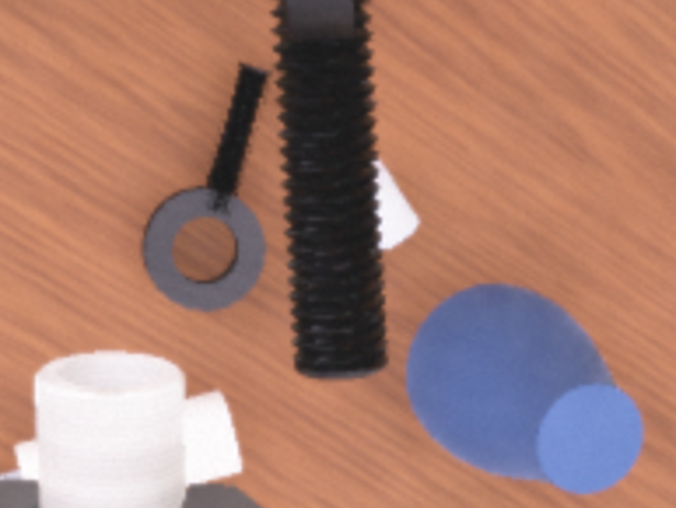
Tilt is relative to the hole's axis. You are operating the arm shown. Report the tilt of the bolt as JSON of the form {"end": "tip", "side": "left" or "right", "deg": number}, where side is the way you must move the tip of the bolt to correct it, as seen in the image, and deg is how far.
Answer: {"end": "tip", "side": "left", "deg": 5.0}
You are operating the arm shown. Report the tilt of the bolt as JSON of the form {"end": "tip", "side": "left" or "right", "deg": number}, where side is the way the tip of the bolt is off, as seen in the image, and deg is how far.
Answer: {"end": "tip", "side": "right", "deg": 5.0}
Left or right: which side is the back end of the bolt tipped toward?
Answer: Left
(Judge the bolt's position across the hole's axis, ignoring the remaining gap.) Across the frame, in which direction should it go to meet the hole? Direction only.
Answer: left
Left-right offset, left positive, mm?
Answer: -19 mm
